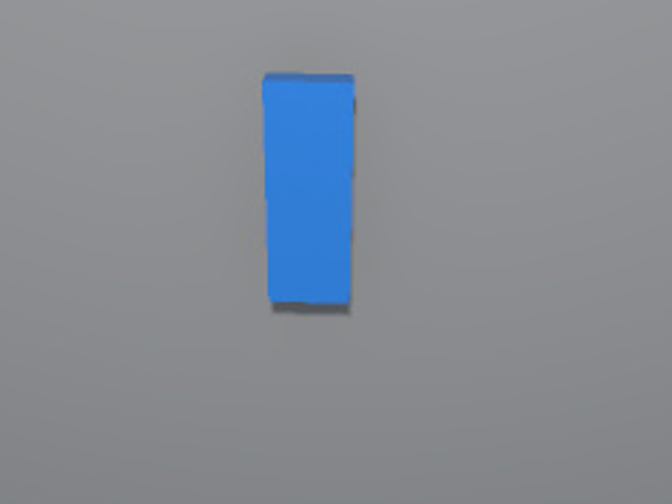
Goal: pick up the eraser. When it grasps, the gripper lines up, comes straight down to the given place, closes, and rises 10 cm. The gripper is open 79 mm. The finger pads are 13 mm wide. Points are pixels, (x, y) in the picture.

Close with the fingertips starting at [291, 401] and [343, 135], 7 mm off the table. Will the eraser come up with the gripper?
No
